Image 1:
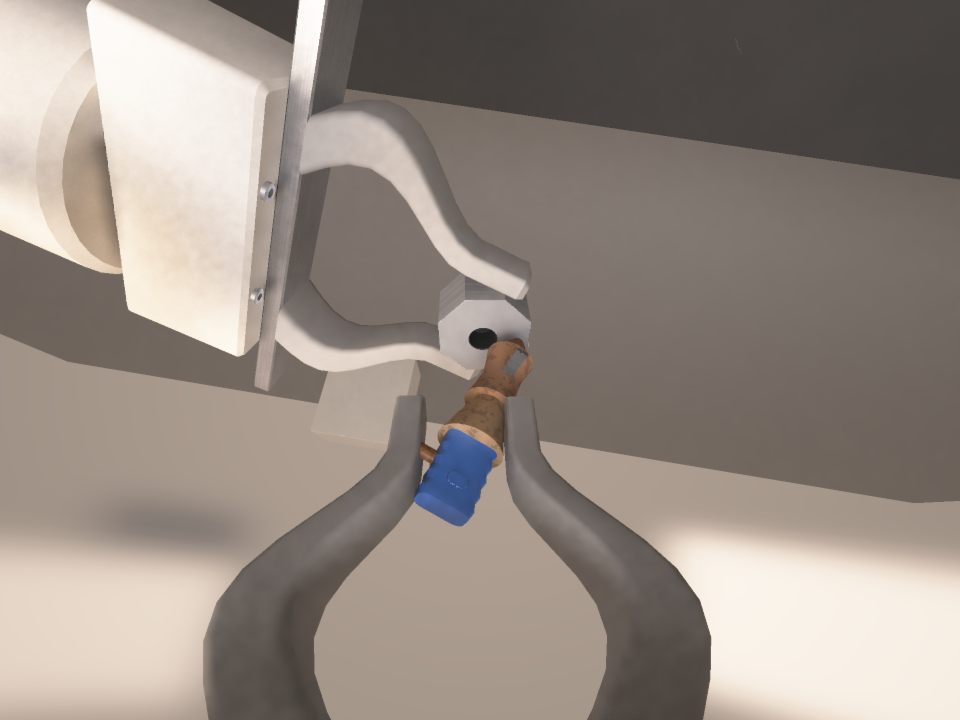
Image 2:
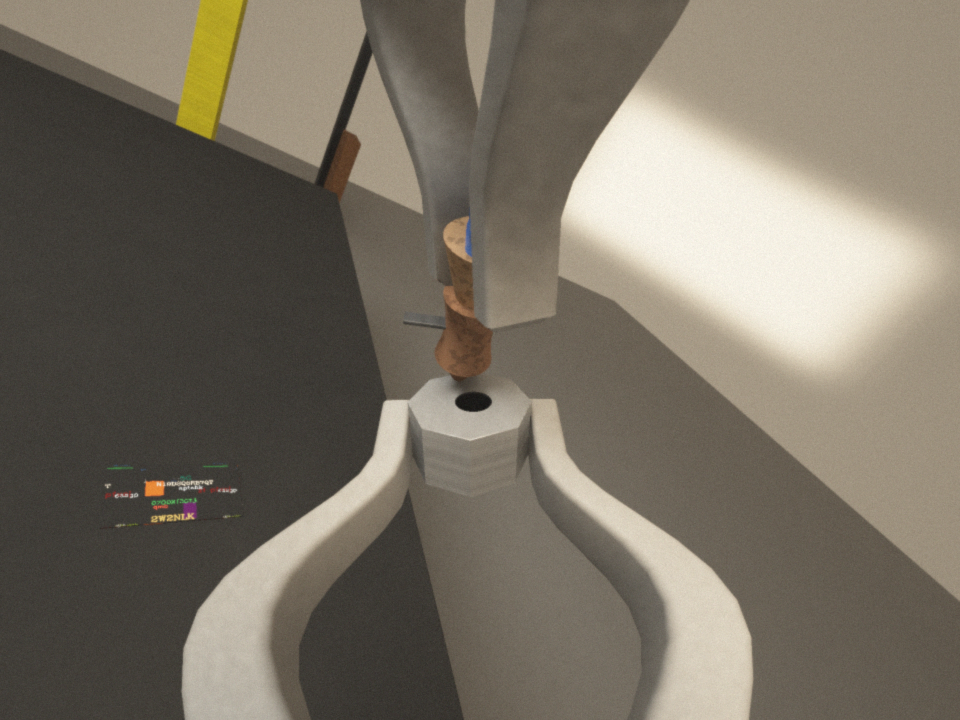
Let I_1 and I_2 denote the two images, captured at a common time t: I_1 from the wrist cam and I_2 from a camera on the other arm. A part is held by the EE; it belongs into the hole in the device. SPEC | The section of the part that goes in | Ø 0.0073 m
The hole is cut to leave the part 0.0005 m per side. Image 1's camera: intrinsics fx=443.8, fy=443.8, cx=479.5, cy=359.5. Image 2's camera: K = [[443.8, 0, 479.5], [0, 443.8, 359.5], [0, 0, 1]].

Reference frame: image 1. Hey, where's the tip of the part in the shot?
(517, 342)

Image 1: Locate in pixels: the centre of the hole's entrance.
(482, 339)

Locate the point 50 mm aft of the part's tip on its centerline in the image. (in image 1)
(453, 481)

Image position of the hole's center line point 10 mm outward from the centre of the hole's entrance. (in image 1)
(484, 361)

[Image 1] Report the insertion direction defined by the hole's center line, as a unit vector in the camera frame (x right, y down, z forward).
[-0.03, -0.69, 0.73]

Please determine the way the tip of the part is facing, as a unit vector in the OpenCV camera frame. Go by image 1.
[0.35, -0.66, 0.67]

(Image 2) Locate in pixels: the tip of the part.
(458, 375)

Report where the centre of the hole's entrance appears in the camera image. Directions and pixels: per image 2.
(473, 401)

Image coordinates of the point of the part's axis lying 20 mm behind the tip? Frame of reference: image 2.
(471, 318)

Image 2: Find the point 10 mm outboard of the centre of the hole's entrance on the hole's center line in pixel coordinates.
(473, 364)

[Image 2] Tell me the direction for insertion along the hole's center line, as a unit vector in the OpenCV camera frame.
[0.00, 0.89, 0.46]

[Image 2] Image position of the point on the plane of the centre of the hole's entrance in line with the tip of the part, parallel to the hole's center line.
(458, 380)

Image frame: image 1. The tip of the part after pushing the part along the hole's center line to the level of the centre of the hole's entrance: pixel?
(517, 339)

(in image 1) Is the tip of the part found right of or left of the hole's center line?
right

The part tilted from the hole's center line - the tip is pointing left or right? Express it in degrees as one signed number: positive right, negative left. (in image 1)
22.0

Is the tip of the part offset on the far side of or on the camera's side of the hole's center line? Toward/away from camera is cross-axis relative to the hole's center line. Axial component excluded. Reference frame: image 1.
far side

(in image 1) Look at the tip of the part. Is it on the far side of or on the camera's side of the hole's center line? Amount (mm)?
far side, 1.6 mm

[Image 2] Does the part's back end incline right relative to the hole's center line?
yes
